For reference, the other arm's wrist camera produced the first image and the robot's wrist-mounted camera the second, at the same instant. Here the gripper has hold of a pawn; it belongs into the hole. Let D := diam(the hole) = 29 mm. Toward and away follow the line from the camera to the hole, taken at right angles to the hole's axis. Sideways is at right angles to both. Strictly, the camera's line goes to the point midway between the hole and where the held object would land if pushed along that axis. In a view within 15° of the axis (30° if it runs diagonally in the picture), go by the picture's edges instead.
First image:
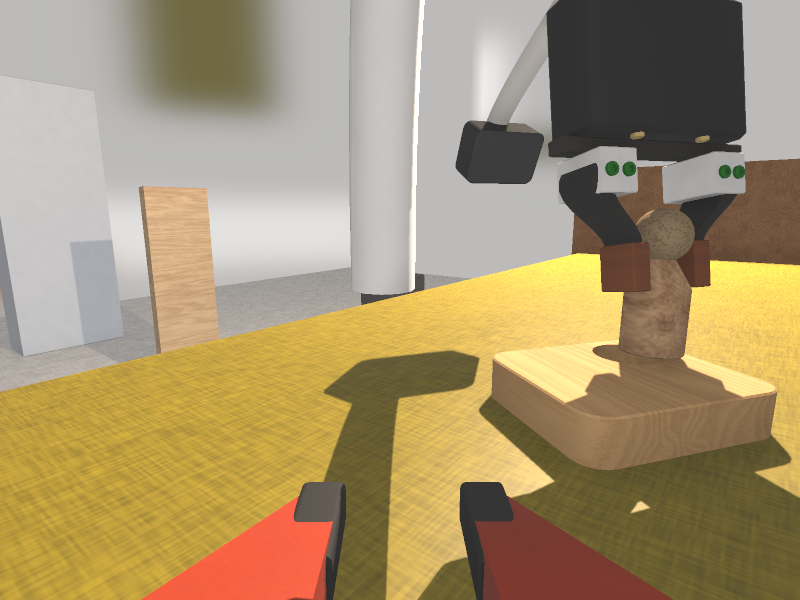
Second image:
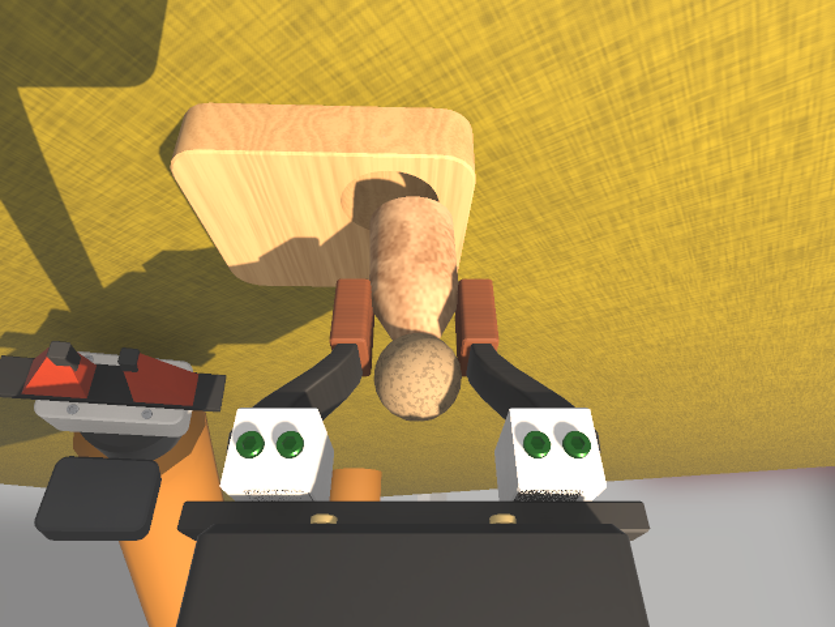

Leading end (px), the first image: (650, 351)
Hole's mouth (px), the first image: (627, 353)
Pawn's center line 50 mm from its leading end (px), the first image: (662, 234)
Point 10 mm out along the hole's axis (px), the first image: (629, 331)
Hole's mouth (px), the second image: (390, 204)
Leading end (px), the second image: (411, 223)
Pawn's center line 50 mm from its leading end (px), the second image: (417, 378)
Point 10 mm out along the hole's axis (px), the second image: (389, 232)
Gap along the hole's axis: 2.2 mm
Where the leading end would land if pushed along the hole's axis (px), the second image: (411, 217)
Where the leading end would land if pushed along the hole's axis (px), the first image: (649, 356)
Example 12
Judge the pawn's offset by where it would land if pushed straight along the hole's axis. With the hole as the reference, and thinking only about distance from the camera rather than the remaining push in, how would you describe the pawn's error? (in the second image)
Further from the camera than the target
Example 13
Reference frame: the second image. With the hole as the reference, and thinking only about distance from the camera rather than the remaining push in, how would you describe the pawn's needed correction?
Closer to the camera
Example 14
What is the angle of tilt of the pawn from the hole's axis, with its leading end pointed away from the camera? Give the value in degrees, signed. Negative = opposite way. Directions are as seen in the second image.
+2
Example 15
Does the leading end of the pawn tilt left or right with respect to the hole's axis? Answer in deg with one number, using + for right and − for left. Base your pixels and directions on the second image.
-2
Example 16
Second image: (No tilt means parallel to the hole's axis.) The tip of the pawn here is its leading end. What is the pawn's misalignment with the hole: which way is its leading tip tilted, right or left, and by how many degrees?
Left, 2 degrees
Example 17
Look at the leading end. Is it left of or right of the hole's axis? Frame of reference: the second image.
Right
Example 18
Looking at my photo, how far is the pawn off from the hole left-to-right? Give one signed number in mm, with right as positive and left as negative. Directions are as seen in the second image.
+6.5 mm
